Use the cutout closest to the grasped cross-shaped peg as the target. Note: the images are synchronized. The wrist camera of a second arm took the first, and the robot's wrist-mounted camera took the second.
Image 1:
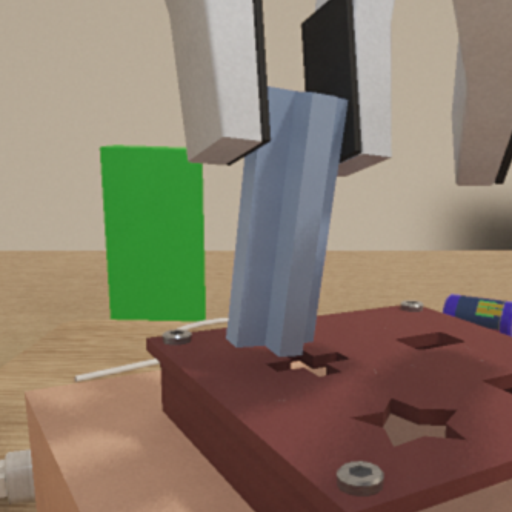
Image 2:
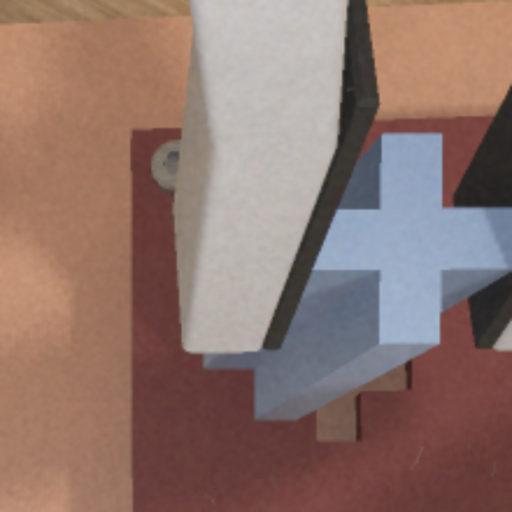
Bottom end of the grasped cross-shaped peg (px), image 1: (270, 340)
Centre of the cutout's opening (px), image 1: (308, 361)
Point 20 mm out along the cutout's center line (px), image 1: (310, 268)
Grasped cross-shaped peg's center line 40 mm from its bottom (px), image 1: (295, 139)
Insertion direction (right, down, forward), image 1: [-0.04, 0.96, 0.27]
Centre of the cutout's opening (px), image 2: (337, 369)
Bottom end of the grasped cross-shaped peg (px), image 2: (276, 347)
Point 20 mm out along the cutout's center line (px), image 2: (375, 322)
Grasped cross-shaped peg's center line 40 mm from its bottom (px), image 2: (379, 264)
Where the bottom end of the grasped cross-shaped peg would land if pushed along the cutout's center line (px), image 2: (269, 359)
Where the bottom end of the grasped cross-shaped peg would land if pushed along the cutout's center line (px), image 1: (270, 365)
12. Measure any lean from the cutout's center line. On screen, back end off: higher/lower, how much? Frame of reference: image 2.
Lower, 5°
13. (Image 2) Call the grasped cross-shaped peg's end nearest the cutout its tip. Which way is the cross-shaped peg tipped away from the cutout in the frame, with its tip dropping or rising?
rising
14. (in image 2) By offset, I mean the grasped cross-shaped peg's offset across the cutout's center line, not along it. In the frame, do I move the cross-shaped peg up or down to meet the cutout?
down
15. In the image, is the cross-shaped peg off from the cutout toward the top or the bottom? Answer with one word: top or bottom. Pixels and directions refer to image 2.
top
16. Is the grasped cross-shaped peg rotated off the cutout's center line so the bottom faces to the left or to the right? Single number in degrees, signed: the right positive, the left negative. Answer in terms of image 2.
-4
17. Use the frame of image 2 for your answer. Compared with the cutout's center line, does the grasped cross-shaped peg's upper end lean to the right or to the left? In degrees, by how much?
Right, 4 degrees
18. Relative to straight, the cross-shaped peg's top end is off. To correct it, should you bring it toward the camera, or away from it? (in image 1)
away
